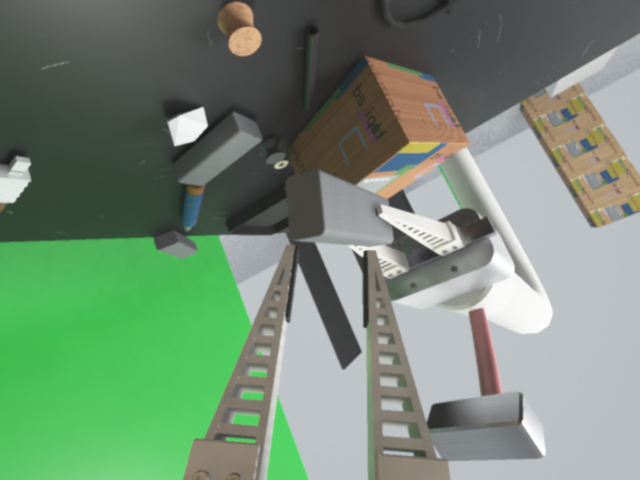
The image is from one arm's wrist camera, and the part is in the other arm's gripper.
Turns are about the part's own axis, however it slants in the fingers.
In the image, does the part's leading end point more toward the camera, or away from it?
toward
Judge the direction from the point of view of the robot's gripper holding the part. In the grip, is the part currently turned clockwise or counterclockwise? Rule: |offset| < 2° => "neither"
counterclockwise
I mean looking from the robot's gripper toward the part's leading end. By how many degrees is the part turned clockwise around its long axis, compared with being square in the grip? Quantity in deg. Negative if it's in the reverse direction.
-17
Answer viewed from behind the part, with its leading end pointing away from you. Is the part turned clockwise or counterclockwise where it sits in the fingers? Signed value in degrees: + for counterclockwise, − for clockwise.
+17
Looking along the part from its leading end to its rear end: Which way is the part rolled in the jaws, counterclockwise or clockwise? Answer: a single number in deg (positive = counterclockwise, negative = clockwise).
-17
